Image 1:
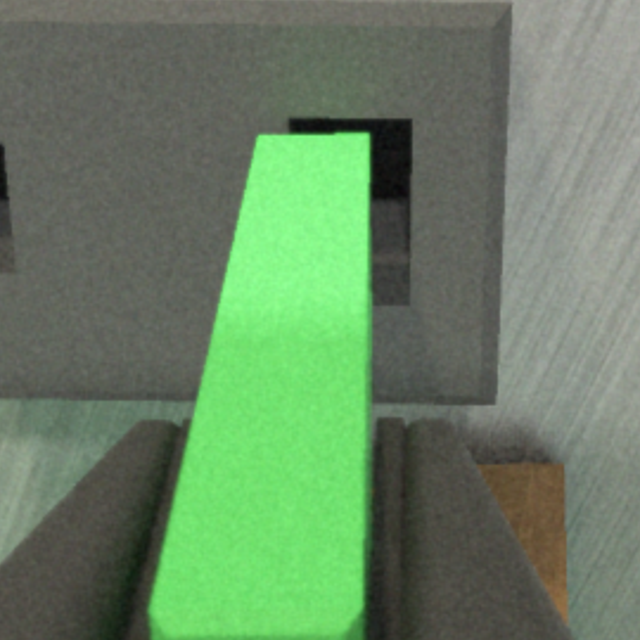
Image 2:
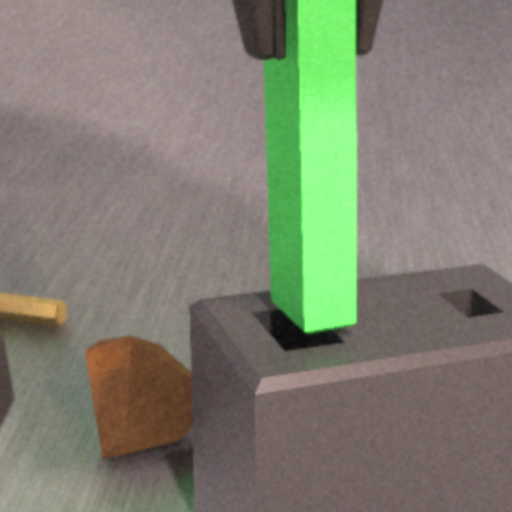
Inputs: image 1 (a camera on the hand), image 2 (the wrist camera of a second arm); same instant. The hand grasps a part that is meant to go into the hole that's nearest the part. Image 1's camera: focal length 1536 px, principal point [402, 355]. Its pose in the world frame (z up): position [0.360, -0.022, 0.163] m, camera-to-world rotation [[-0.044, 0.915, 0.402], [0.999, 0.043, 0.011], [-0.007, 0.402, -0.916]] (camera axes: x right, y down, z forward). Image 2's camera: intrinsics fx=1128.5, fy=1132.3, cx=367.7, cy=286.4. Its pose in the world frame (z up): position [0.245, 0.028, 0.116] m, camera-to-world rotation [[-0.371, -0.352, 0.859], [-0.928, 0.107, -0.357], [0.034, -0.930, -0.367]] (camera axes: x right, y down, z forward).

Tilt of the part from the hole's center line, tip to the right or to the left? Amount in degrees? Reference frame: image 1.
2° left
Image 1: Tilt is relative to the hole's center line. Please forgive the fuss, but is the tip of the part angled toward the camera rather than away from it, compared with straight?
Yes
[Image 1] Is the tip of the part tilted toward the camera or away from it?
toward
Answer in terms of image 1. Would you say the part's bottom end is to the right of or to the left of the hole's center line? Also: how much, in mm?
3 mm left
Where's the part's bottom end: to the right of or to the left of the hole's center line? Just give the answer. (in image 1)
left
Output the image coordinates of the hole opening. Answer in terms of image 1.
[350, 214]
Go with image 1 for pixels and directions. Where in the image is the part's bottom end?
[316, 219]
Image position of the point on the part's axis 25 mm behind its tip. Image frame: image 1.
[303, 353]
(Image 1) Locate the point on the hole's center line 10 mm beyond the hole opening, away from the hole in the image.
[345, 256]
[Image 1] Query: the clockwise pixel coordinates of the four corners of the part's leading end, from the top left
[268, 141], [359, 140], [362, 294], [276, 295]
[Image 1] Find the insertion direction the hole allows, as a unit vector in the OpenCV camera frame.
[0.01, -0.40, 0.92]
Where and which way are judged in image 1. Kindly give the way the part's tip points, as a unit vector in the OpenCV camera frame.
[-0.02, -0.43, 0.90]
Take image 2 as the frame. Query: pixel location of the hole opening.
[297, 327]
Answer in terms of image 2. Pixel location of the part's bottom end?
[312, 315]
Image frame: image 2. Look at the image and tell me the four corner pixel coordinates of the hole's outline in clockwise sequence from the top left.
[251, 312], [308, 305], [345, 342], [284, 351]
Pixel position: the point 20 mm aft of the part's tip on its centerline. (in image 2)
[310, 193]
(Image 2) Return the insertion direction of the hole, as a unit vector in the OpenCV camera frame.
[-0.03, 0.93, 0.37]
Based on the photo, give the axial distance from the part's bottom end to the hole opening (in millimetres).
2
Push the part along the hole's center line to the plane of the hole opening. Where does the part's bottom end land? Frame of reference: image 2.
[312, 325]
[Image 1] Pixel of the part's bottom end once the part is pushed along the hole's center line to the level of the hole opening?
[318, 213]
